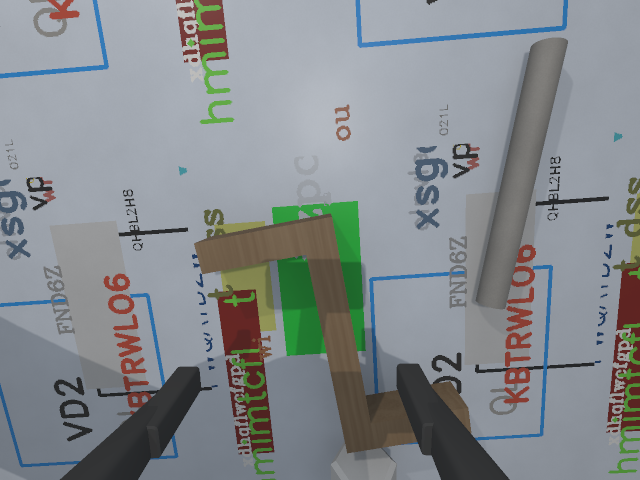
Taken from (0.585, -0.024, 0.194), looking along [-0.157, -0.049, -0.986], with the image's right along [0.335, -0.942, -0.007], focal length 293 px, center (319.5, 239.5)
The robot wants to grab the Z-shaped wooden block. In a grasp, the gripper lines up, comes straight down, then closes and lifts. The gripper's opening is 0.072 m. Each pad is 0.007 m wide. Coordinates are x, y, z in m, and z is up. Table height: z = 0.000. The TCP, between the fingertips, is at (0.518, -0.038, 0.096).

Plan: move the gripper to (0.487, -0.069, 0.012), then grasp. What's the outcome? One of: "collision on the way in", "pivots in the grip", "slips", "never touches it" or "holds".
holds

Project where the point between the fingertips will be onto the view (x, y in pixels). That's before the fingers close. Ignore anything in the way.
(336, 353)

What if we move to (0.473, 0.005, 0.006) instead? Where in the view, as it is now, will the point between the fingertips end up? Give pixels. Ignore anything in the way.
(227, 332)

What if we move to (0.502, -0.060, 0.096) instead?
(338, 430)

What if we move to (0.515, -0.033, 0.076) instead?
(287, 351)

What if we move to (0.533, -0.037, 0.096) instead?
(306, 339)
